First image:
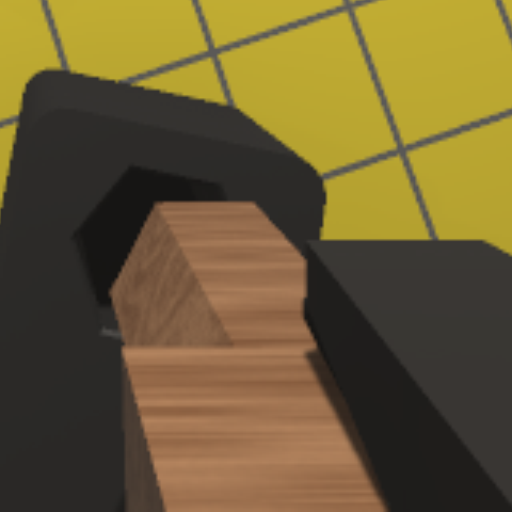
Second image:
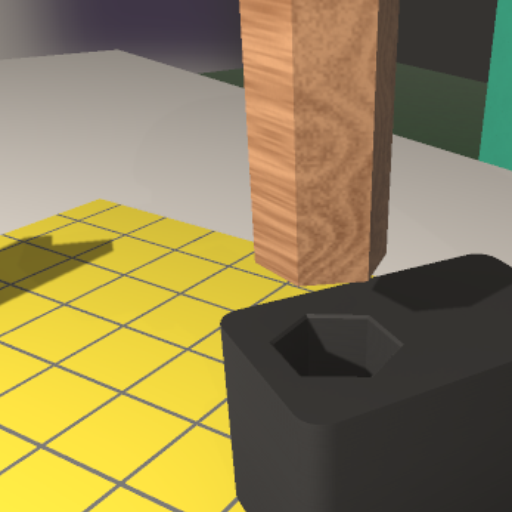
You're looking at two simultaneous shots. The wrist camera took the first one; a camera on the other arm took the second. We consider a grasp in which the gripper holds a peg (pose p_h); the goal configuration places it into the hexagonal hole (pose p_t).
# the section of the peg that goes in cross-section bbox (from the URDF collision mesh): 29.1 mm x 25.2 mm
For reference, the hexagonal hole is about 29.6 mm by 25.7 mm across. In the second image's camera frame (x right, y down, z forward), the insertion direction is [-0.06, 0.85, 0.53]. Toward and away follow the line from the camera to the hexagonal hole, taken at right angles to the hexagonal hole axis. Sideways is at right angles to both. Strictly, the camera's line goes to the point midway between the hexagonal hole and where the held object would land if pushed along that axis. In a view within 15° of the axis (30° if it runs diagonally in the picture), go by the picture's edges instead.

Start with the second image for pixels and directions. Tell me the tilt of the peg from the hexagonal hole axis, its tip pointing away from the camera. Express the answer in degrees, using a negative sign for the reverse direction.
0

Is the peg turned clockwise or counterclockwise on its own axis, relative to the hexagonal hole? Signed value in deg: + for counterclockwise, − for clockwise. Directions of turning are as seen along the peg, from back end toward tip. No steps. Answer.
12

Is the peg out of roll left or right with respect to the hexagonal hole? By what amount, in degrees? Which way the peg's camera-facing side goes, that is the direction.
12 degrees right

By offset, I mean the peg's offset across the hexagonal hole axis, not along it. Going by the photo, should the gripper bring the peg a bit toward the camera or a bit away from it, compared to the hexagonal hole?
A bit toward the camera, 3 mm.

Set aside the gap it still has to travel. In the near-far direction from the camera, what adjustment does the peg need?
Move it nearer the camera.
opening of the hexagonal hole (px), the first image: [161, 258]
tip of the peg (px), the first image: [207, 291]
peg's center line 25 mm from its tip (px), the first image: [242, 354]
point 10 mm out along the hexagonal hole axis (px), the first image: [170, 276]
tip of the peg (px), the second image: [322, 257]
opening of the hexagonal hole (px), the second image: [337, 343]
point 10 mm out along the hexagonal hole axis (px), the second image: [337, 305]
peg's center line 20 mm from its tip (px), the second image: [322, 167]
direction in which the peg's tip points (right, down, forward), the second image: [-0.06, 0.85, 0.53]
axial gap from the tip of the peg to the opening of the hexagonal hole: 20 mm
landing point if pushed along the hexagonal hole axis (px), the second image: [322, 337]
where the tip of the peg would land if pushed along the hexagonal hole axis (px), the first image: [186, 252]
